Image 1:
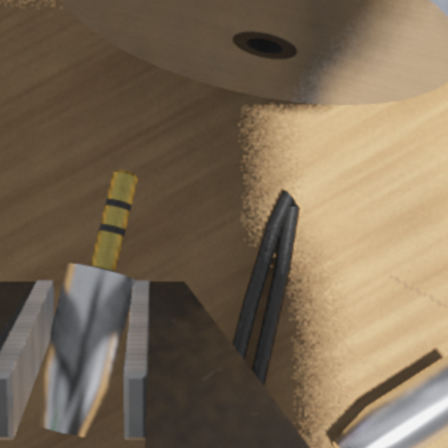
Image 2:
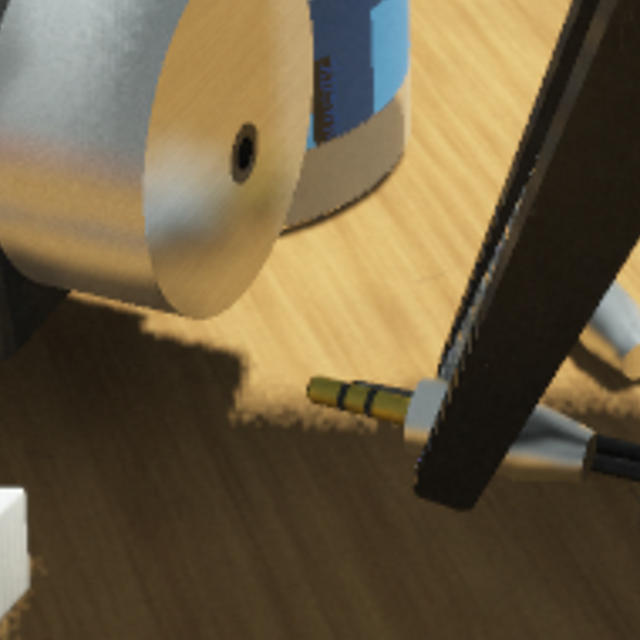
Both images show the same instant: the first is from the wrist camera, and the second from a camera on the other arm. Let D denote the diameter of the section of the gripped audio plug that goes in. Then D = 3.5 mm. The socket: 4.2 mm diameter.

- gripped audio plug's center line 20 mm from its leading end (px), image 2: (465, 426)
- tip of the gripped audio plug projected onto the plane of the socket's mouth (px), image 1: (149, 79)
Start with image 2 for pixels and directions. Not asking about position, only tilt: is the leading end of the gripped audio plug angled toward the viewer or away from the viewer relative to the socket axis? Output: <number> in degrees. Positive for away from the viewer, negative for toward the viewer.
-1
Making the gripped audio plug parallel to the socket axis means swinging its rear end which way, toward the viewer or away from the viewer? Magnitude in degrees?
1° toward
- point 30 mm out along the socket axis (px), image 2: (478, 203)
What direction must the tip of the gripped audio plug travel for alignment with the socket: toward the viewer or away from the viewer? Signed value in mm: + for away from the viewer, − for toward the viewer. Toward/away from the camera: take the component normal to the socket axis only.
-3.3
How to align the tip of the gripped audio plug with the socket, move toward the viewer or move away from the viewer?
toward
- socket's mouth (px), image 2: (244, 153)
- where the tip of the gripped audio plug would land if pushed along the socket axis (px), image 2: (209, 363)
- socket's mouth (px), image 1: (264, 45)
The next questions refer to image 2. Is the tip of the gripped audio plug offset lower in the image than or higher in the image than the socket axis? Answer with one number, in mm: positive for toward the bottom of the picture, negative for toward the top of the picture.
25.8
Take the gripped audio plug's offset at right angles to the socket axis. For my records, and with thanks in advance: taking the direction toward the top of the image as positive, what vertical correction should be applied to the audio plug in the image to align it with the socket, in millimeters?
+25.8 mm
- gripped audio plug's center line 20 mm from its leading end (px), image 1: (91, 316)
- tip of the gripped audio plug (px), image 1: (126, 172)
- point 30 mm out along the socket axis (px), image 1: (204, 300)
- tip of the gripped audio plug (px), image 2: (310, 387)
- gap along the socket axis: 13.4 mm
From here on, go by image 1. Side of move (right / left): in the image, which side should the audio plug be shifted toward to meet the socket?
Right
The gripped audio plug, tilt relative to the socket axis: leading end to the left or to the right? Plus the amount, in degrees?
0°
